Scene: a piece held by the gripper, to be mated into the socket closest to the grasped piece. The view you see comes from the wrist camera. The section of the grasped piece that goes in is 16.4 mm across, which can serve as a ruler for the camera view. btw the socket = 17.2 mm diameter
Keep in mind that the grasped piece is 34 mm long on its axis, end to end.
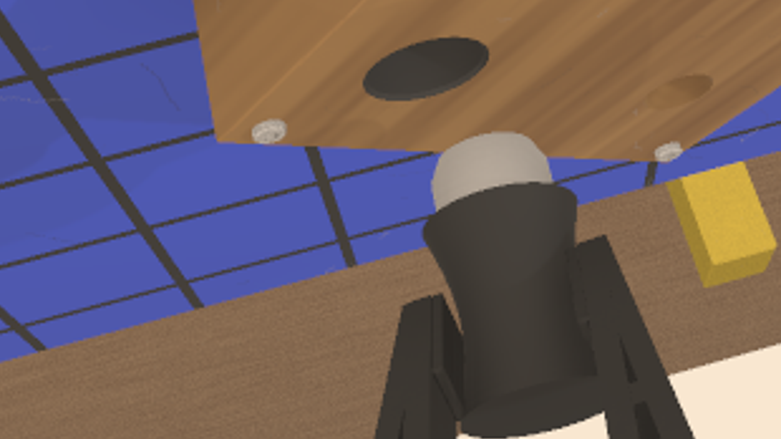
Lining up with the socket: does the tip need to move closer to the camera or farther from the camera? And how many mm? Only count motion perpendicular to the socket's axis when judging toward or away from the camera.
Closer, 3.5 mm

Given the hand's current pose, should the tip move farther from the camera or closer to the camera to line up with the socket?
Closer

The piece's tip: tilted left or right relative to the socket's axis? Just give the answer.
Right

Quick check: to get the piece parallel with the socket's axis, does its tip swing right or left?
Left

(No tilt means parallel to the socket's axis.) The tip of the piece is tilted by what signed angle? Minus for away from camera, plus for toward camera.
-4°

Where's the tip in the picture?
(485, 155)

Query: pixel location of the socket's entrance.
(426, 70)

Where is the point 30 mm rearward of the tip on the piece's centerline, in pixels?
(536, 375)

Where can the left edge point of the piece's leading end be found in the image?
(437, 167)

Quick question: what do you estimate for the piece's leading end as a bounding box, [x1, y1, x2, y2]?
[437, 132, 532, 178]

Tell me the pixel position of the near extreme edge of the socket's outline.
(418, 44)

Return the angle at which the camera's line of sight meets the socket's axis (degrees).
65°

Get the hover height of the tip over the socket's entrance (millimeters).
13.2 mm

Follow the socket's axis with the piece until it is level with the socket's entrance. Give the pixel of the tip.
(460, 70)
